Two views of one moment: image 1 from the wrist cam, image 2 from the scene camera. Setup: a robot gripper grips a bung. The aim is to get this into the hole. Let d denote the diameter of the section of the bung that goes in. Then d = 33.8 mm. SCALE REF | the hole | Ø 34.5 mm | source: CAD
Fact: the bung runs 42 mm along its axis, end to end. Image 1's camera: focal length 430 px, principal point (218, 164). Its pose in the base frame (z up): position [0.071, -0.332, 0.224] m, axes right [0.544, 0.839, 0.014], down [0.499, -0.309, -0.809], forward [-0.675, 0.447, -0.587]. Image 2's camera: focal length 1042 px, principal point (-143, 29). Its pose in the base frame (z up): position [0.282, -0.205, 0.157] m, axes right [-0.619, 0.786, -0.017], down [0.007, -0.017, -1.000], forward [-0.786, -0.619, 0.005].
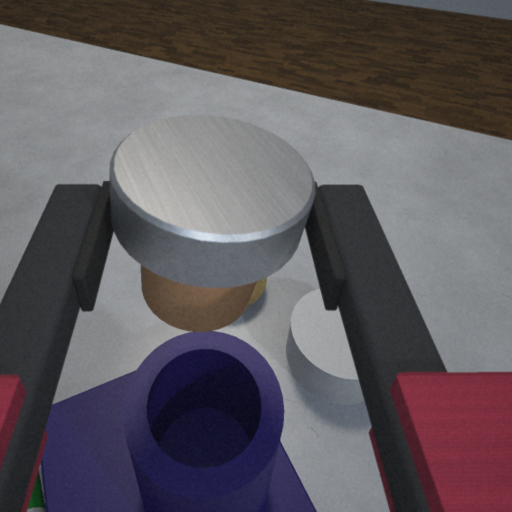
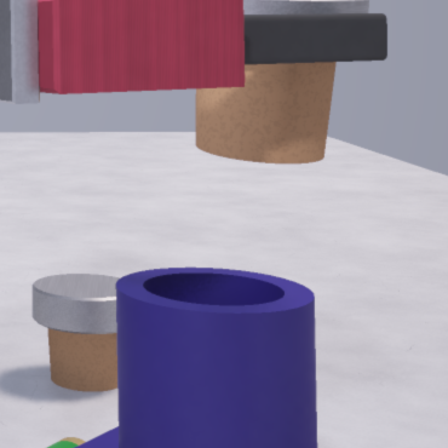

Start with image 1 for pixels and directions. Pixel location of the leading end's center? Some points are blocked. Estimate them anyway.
(197, 282)

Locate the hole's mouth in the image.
(204, 402)

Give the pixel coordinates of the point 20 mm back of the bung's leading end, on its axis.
(204, 233)

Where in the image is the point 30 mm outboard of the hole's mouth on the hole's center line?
(203, 346)

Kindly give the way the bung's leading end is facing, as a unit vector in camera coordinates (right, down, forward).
[-0.13, 0.81, 0.58]

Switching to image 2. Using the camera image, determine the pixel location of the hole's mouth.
(212, 288)

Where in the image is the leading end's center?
(258, 150)

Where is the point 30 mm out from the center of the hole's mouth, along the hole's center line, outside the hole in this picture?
(210, 171)

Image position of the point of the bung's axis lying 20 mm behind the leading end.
(263, 75)

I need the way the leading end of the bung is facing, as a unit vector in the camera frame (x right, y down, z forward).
[-0.02, 0.99, 0.10]

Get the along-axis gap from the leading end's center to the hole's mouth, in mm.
34.2

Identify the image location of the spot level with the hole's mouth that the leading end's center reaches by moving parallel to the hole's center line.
(261, 280)

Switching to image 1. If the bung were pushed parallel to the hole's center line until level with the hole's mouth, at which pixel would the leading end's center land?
(198, 348)

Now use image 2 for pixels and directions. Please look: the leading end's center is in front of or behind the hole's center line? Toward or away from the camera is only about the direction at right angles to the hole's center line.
behind

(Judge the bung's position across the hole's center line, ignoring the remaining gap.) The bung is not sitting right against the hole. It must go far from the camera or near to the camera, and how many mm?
Near to the camera, by 12.6 mm.

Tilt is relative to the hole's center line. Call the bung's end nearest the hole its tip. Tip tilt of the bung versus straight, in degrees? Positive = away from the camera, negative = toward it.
+5°

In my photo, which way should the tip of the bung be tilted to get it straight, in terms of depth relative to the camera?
Toward the camera

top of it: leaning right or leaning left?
right

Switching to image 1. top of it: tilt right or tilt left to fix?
left

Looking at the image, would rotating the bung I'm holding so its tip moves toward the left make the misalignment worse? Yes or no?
Yes
